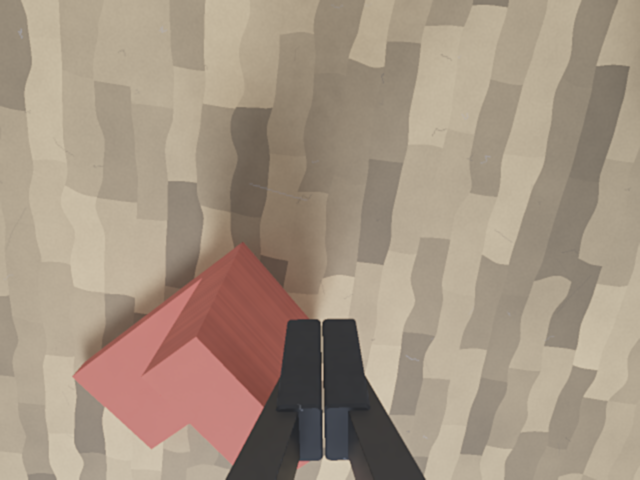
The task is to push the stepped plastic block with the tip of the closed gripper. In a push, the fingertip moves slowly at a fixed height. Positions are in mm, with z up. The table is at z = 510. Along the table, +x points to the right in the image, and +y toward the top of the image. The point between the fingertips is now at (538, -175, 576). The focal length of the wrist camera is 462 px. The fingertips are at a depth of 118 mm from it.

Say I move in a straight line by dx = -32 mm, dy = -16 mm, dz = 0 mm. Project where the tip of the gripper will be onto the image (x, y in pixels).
(201, 394)

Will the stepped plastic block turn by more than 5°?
Yes

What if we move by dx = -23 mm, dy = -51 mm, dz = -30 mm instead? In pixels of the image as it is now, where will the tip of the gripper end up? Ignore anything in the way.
(255, 426)

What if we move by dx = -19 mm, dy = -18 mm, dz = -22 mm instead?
(258, 355)

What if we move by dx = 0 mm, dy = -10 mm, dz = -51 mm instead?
(320, 293)

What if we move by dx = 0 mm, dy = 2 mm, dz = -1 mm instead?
(321, 331)
